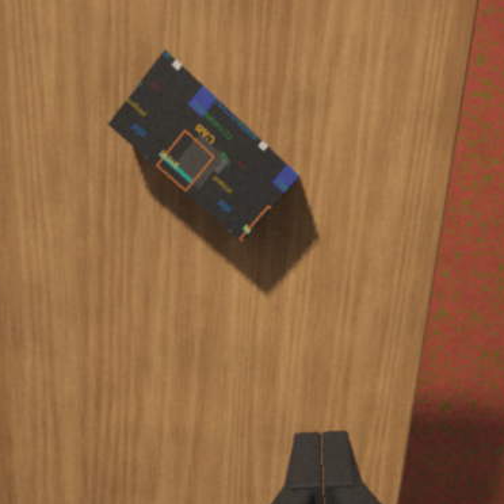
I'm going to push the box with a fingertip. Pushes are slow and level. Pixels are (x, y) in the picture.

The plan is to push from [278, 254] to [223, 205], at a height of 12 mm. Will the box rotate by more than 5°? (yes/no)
yes
